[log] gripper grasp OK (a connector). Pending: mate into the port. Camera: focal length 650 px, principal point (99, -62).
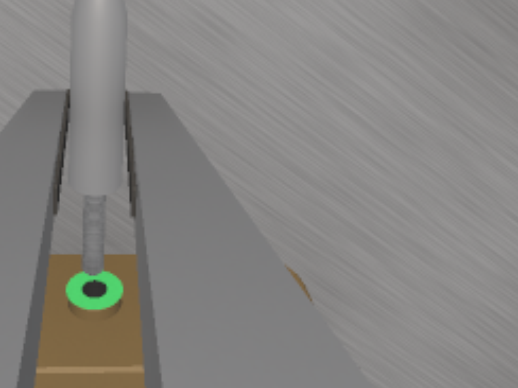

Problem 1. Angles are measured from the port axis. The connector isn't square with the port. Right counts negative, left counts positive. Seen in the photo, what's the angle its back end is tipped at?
-1.9°
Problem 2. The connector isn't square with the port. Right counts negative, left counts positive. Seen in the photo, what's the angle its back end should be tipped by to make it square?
1.9°
